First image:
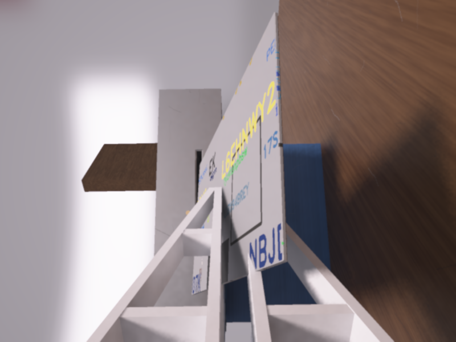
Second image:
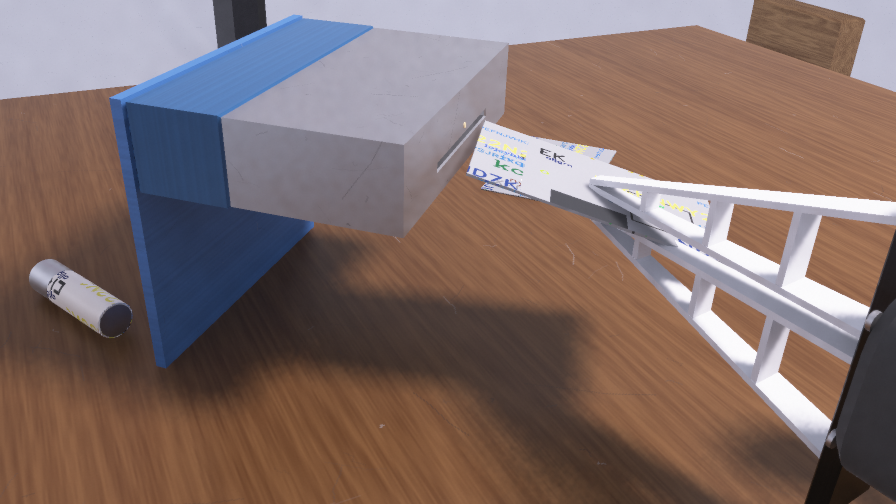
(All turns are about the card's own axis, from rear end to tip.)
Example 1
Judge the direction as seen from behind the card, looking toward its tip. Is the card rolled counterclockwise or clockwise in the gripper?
Clockwise
